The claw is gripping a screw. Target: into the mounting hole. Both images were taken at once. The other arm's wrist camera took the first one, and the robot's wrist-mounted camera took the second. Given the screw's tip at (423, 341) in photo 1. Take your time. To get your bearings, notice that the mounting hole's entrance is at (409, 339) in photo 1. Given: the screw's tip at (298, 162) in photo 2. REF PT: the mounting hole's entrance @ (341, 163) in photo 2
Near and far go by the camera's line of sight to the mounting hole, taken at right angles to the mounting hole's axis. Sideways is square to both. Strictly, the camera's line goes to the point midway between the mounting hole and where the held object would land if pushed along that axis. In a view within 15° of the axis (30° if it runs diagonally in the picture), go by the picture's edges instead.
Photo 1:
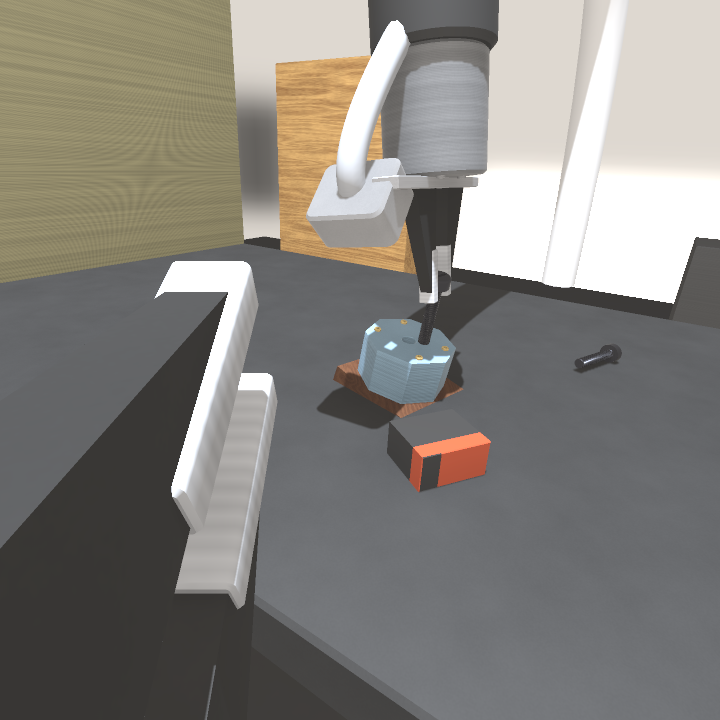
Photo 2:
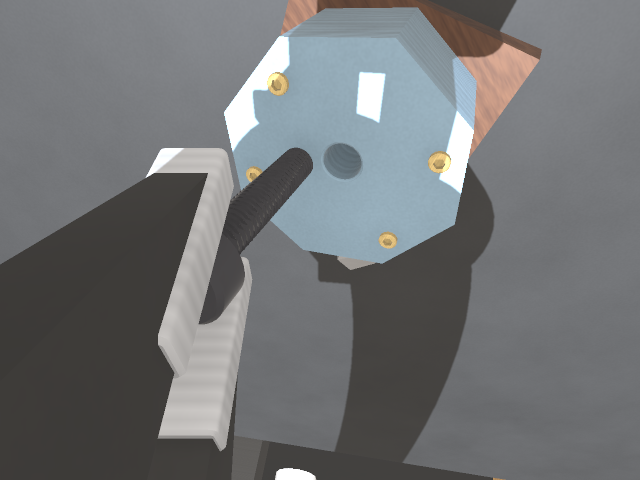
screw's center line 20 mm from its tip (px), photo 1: (429, 316)
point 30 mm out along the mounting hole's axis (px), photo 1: (419, 299)
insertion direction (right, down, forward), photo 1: [-0.17, 0.83, 0.52]
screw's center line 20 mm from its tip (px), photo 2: (262, 198)
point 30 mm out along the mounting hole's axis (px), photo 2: (297, 239)
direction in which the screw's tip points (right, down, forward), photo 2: [0.31, -0.52, 0.80]
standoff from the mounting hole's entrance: 2.9 mm
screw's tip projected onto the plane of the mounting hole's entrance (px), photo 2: (302, 157)
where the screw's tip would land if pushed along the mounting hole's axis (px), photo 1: (422, 345)

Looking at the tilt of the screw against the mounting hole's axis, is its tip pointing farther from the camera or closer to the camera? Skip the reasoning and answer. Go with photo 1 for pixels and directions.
farther

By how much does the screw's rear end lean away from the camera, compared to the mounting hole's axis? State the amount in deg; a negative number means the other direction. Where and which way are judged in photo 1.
-6.9

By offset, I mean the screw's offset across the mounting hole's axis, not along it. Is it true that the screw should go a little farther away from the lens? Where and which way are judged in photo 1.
Yes

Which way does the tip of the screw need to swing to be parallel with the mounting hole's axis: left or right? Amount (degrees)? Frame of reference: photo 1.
2.0° left

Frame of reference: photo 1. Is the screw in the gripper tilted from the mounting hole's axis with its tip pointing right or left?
right

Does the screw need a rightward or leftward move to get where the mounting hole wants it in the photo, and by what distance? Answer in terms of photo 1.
Leftward, 9.7 mm

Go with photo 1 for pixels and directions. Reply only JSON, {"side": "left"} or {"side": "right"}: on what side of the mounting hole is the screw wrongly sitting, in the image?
{"side": "right"}

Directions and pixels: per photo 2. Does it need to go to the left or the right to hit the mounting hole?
right

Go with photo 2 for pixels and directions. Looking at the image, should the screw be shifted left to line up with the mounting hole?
No
